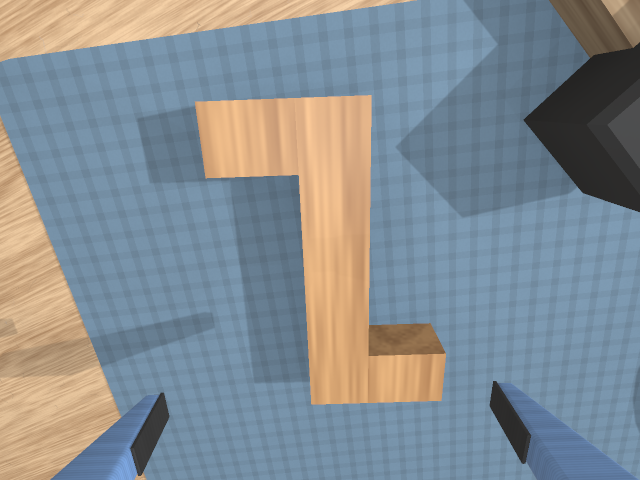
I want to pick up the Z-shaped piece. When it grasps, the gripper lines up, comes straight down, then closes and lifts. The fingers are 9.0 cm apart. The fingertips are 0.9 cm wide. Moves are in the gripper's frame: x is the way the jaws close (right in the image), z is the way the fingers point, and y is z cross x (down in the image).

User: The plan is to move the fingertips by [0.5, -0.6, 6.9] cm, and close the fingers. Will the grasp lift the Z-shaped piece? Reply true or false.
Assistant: true
